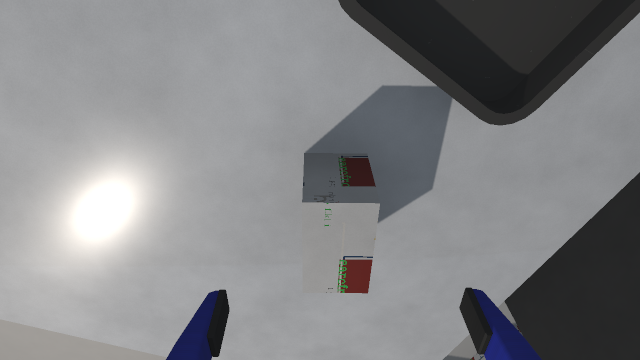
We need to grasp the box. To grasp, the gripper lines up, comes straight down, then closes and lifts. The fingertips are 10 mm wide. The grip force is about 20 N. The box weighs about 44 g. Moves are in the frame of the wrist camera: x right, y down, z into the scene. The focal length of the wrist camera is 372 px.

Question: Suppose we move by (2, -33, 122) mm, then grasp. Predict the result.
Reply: It's held firmly, and lifts cleanly.

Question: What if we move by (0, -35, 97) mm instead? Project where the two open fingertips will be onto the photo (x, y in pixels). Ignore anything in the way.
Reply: (269, 184) and (397, 183)

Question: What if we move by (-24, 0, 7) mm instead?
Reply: (161, 292) and (383, 290)
